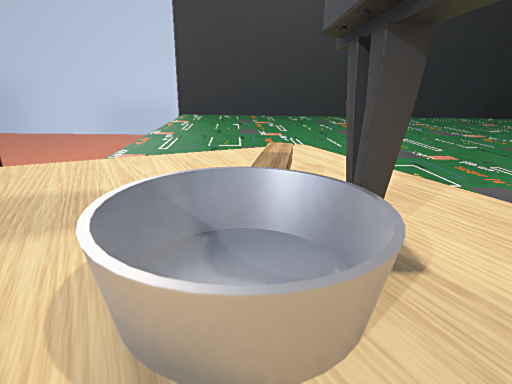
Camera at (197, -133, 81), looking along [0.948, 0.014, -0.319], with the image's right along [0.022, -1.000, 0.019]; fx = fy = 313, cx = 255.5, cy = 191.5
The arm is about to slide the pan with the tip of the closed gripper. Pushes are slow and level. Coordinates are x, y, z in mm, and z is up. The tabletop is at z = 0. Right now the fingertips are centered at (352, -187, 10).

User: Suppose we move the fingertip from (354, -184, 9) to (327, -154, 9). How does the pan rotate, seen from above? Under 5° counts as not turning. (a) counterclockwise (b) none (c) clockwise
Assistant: c
